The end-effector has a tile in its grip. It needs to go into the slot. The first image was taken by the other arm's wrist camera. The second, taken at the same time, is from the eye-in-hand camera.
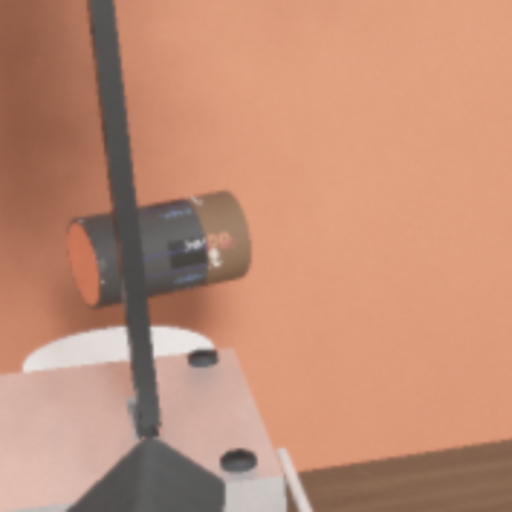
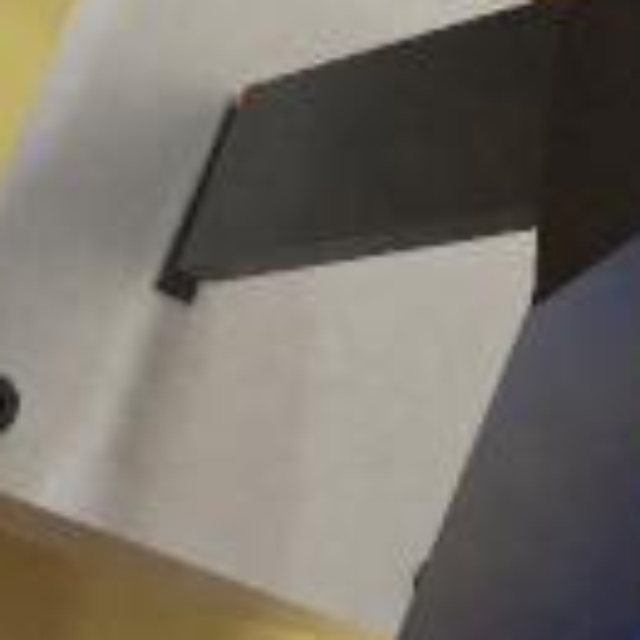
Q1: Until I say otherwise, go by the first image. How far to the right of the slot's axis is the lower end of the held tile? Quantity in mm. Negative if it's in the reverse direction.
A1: 1
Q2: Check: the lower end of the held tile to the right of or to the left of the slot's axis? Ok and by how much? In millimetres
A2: right, 1 mm
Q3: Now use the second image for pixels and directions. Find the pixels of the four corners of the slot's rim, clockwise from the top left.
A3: [234, 102], [269, 119], [195, 305], [158, 289]
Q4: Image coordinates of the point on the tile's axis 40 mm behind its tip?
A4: [485, 123]
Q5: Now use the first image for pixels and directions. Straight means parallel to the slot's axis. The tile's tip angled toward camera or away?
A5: away
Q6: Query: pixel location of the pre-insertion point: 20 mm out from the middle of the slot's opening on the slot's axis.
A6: [127, 285]
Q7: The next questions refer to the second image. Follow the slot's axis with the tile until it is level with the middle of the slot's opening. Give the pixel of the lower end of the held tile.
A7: [215, 185]
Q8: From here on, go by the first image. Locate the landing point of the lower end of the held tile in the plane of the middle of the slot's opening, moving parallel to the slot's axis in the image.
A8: [148, 419]
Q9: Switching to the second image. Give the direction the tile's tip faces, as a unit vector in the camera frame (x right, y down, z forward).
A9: [-0.61, 0.13, 0.78]
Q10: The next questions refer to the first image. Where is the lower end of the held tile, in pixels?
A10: [147, 406]
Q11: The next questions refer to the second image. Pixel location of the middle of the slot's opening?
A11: [215, 203]
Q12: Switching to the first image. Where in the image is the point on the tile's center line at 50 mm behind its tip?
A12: [106, 54]
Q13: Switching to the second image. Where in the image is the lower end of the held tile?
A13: [226, 184]
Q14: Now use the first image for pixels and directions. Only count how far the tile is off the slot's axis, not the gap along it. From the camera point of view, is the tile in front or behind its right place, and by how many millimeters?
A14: In front, 1 mm
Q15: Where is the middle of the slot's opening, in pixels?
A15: [144, 416]
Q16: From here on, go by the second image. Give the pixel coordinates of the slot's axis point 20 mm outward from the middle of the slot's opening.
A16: [327, 193]
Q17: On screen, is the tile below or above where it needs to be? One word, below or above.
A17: above
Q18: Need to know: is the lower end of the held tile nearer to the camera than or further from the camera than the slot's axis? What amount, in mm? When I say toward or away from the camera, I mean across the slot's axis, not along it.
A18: 0 mm
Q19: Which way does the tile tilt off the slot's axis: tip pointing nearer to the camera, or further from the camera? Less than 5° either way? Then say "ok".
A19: ok
